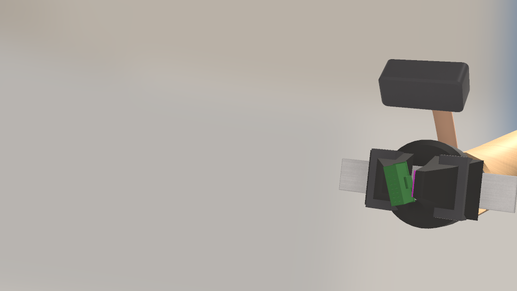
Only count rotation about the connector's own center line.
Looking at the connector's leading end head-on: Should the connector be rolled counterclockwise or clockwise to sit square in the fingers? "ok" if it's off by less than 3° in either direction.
clockwise
